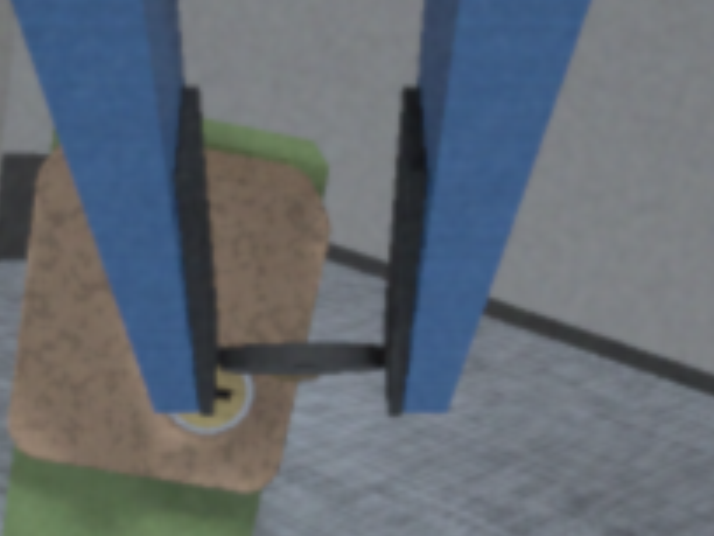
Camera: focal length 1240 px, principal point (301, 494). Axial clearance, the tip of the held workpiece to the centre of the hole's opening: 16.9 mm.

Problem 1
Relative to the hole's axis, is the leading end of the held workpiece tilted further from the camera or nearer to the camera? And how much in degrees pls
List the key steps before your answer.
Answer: Leading end at (288, 375)
50 mm back along its center line: (304, 355)
If it were straight, that would be at (312, 487)
The difference has a component of 123.7 px nearer to the camera
At about 7.06 px/mm, that's 123.7 / 7.06 = 17.5 mm
Its back end leans asin(17.5 / 50) = 20° that way, so its leading end points further from the camera
Answer: 20° further
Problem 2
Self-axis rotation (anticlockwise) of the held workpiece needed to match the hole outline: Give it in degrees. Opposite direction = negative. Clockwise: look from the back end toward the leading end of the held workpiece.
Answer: -11
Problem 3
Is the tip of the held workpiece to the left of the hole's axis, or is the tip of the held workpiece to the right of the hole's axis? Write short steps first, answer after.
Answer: Leading end at (288, 375), hole at (207, 391)
Gap along the axis ≈ 16.9 mm
Pushed straight in, it lands at (283, 347)
Its miss has a component of 79.8 px to the right
Scale that way ≈ 5.39 px/mm
Offset = 79.8 / 5.39 = 14.8 mm
Answer: right
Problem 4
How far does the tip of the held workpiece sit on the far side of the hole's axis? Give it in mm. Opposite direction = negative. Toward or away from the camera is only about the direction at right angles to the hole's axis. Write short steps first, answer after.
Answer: Leading end at (288, 375), hole at (207, 391)
Gap along the axis ≈ 16.9 mm
Pushed straight in, it lands at (283, 347)
Its miss has a component of 35.7 px nearer to the camera
Scale that way ≈ 5.18 px/mm
Offset = 35.7 / 5.18 = 6.9 mm
Answer: -6.9
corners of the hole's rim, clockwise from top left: (184, 380), (233, 389), (230, 402), (181, 393)
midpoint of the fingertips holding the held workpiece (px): (301, 373)
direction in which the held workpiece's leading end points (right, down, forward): [-0.05, -0.04, 1.00]
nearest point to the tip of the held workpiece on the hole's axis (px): (207, 421)
